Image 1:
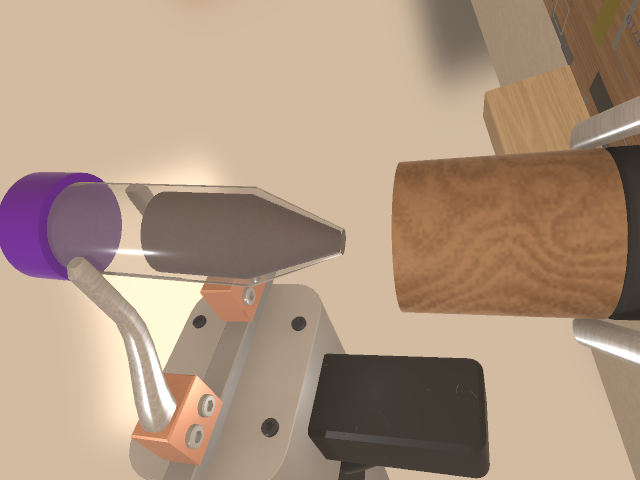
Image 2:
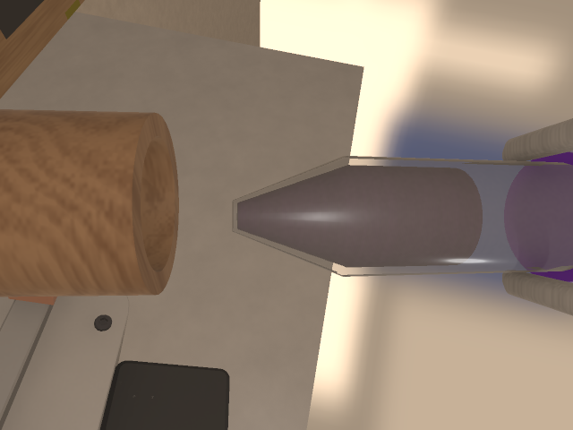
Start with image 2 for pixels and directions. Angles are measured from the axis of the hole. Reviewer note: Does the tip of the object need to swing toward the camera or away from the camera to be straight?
The tip needs to swing 6° away from the camera.
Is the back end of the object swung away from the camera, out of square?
Yes
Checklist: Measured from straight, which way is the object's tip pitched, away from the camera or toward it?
The tip is pitched 6° toward the camera.
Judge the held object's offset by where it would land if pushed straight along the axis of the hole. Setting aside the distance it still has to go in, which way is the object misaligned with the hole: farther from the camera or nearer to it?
Farther
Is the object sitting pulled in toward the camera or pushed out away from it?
Pushed out away from the camera, 1 mm.
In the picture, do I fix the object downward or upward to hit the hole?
Fix it upward in the picture.
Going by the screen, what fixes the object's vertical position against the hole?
Bring it higher
